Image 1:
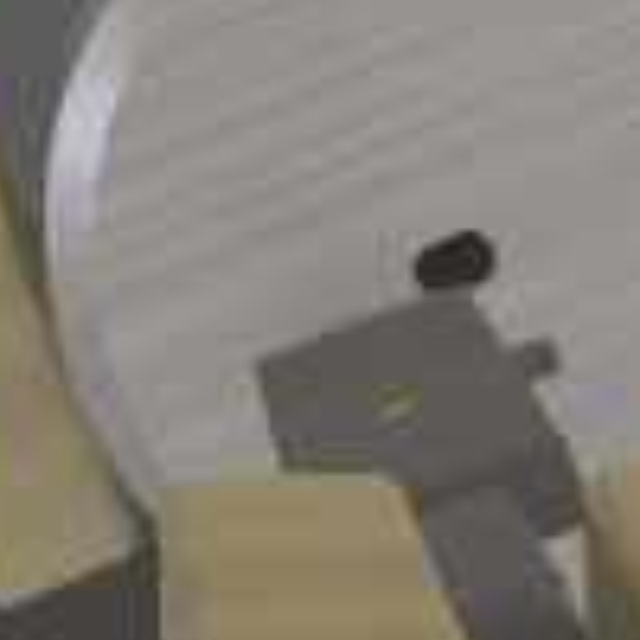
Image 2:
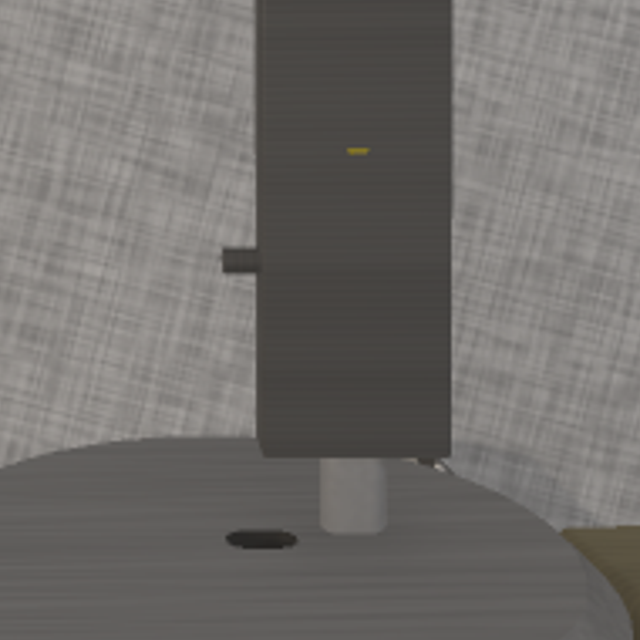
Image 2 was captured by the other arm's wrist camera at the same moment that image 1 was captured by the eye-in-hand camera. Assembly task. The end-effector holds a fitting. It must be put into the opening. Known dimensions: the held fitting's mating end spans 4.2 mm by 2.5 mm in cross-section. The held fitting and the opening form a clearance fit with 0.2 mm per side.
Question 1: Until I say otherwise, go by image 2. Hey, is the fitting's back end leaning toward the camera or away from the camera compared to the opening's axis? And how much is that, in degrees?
Toward, 2.0 deg
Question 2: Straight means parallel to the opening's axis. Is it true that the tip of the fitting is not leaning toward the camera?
Yes
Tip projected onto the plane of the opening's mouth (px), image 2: (352, 529)
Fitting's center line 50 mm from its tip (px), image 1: (486, 618)
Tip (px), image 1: (360, 334)
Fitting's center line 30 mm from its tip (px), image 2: (352, 66)
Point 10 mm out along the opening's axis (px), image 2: (259, 384)
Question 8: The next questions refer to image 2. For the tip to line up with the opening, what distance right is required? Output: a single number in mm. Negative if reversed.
-5.7
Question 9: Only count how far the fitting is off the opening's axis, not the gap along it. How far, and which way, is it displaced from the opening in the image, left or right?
5.7 mm right
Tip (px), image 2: (352, 526)
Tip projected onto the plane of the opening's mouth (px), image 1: (360, 333)
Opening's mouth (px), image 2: (261, 539)
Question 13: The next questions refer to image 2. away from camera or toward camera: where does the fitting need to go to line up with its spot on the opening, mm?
toward camera, 2.6 mm
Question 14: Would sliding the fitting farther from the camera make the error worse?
Yes
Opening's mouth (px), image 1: (455, 264)
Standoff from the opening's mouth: 0.2 mm
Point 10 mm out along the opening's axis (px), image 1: (482, 309)
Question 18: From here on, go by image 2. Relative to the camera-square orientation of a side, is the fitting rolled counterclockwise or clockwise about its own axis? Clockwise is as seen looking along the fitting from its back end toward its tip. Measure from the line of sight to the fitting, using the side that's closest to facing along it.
Counterclockwise
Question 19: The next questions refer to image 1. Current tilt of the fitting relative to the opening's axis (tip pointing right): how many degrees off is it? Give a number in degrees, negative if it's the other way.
0.8
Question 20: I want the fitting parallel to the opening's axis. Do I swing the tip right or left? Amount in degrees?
Left, 0.8 deg
